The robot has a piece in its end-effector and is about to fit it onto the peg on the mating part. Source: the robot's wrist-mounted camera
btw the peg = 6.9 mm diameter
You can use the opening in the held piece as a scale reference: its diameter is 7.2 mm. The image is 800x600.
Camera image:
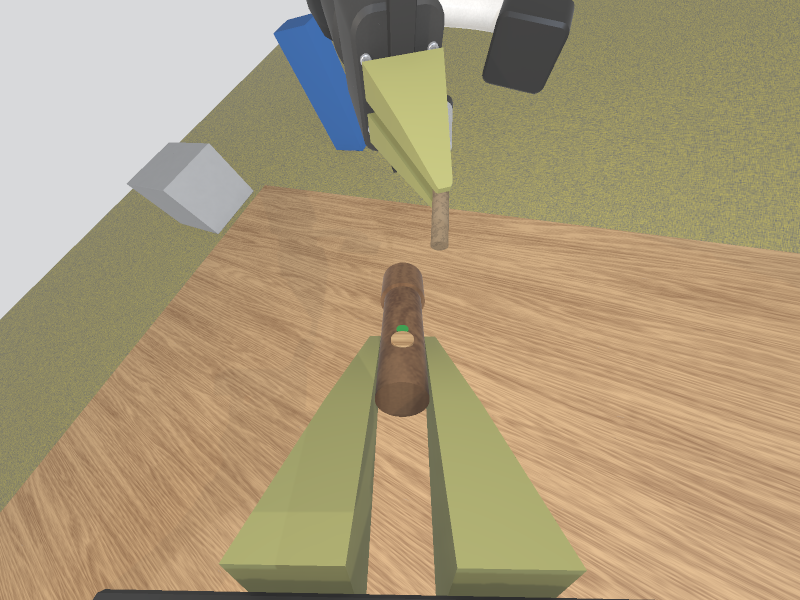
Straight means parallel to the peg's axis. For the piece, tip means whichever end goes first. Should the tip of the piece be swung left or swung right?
It should be swung right.
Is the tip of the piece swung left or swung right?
It's swung left.
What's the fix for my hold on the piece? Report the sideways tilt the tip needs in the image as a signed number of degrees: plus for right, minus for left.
4.1°
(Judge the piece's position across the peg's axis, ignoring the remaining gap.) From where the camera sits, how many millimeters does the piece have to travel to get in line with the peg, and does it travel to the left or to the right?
14 mm, to the right
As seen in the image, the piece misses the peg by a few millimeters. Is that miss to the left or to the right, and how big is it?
To the left, 14 mm
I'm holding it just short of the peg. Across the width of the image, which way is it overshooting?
To the left.
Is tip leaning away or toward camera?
away
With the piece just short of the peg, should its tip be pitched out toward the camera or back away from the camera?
Out toward the camera
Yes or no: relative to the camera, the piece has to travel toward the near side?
Yes
